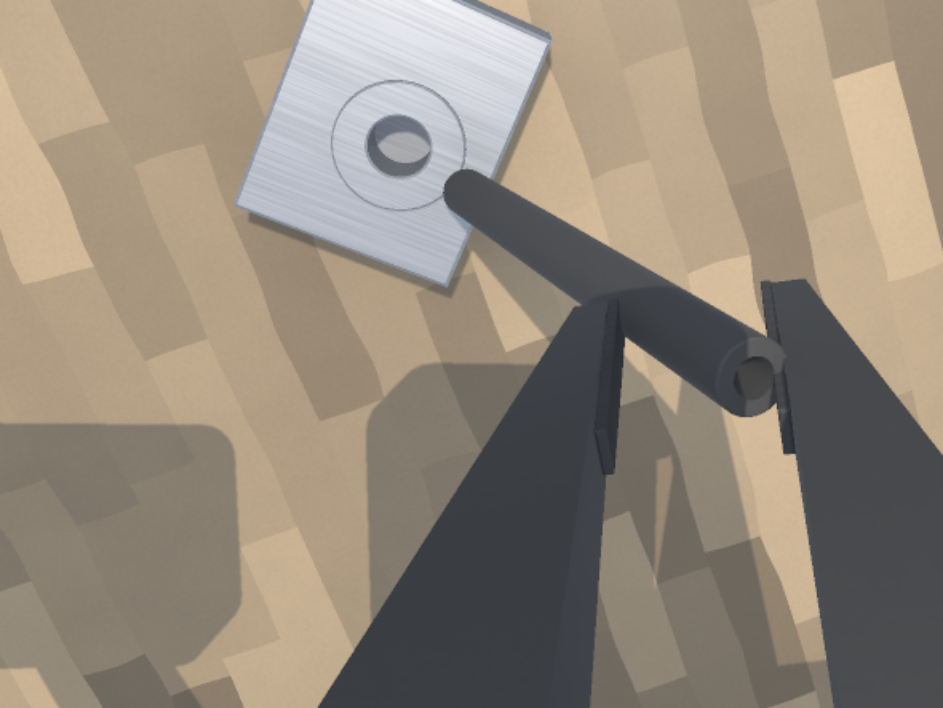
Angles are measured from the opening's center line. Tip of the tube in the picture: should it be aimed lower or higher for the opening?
higher
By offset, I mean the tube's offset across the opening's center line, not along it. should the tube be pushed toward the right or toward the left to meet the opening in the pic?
toward the left
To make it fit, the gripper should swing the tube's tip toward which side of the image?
Right
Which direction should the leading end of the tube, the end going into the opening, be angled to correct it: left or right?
right
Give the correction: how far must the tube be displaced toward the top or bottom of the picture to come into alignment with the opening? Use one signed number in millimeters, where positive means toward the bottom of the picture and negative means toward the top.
-8 mm
